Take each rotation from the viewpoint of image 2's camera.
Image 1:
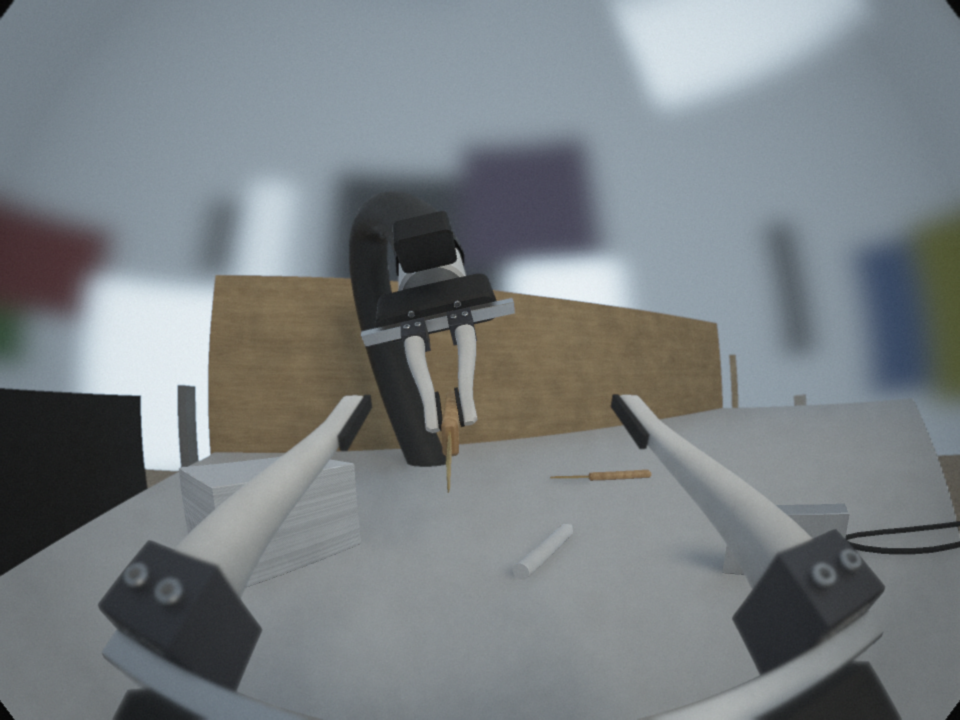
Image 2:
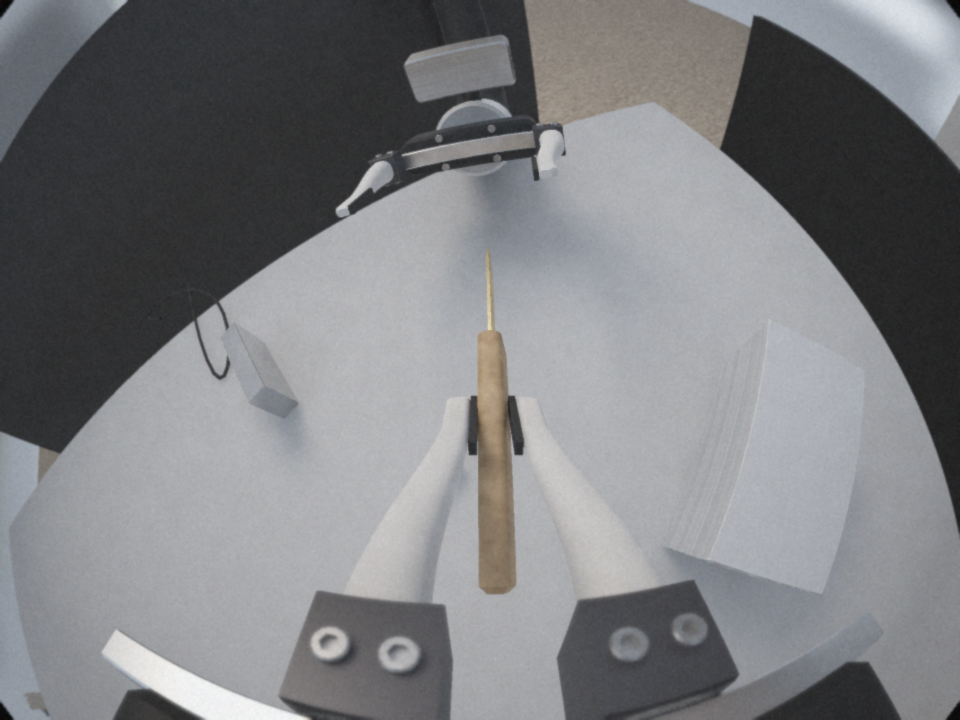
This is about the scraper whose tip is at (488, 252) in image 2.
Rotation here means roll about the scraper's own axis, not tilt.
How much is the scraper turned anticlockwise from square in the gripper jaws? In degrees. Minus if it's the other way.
11
